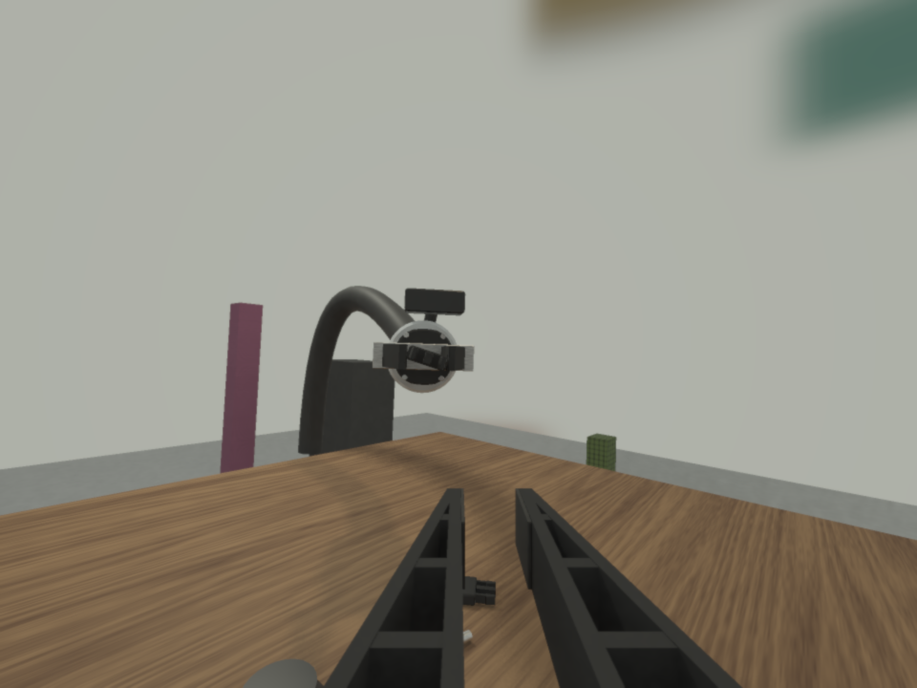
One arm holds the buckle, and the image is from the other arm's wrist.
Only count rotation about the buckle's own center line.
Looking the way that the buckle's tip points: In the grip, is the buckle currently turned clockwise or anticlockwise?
Anticlockwise
